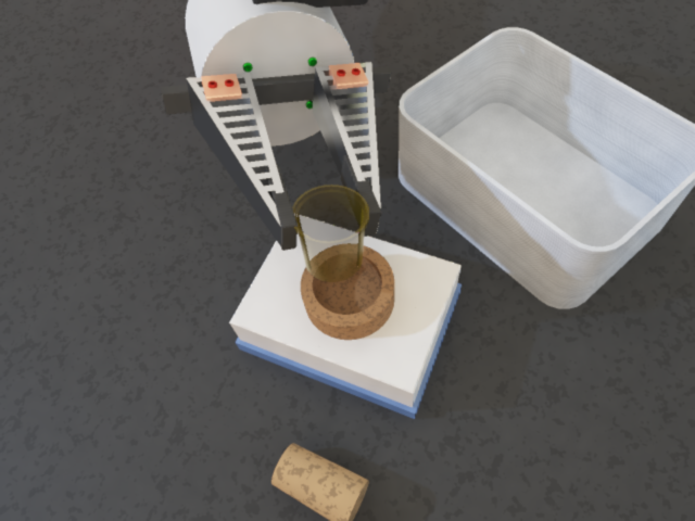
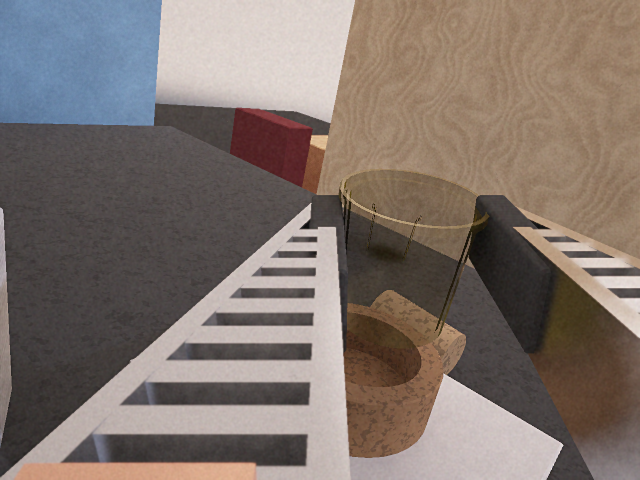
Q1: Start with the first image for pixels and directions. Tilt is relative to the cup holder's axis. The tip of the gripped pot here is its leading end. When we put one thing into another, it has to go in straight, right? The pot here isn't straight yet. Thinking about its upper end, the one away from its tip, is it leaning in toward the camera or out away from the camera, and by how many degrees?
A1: Out away from the camera, 5.8 degrees.

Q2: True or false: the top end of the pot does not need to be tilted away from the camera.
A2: True

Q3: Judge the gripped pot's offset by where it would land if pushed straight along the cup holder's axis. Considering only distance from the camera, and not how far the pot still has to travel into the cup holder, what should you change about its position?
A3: Move it closer to the camera

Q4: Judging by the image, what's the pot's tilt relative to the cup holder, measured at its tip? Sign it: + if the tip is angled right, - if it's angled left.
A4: -3.6°

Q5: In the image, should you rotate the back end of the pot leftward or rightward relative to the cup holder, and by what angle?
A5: Leftward, 3.6°

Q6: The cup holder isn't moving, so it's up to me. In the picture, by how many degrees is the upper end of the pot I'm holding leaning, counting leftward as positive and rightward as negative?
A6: -3.6°

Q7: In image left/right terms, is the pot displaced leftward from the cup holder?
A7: Yes

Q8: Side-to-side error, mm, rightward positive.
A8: -4.4 mm

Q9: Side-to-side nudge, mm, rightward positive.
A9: 4.4 mm
